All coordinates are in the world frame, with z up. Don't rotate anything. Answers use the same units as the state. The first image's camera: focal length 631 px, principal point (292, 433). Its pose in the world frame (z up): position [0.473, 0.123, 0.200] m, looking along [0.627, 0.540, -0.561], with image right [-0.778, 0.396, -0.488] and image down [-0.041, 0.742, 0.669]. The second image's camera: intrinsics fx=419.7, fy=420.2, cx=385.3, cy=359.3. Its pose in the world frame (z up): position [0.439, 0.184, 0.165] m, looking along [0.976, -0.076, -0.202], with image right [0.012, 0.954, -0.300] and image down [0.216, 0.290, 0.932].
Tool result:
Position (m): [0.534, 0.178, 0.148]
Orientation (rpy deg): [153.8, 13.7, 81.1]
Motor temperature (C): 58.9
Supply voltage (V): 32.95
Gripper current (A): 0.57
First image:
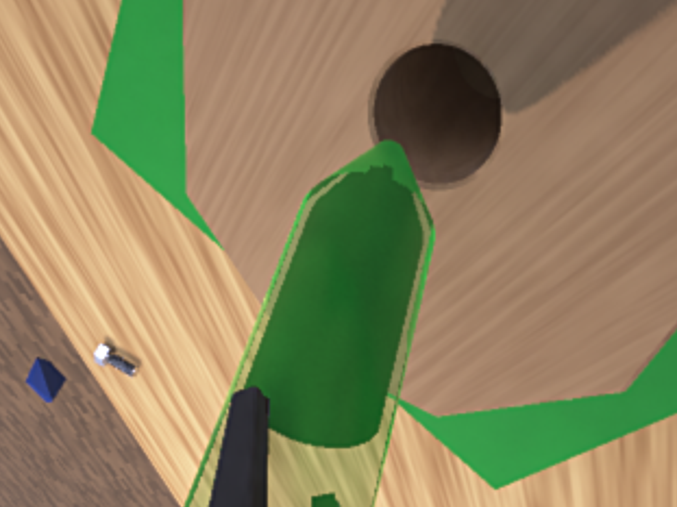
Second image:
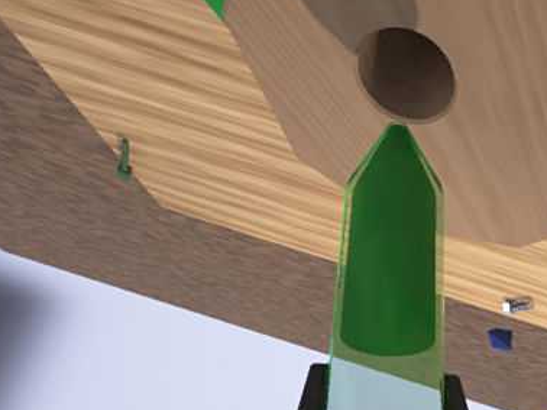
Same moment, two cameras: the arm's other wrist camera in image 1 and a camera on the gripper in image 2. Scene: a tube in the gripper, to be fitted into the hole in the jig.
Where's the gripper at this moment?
[0.534, 0.178, 0.148]
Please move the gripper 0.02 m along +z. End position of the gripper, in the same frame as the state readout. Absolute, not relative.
[0.534, 0.178, 0.168]
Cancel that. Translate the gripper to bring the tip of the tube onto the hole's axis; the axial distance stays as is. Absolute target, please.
[0.528, 0.177, 0.148]
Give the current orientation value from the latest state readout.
[153.8, 13.7, 81.1]
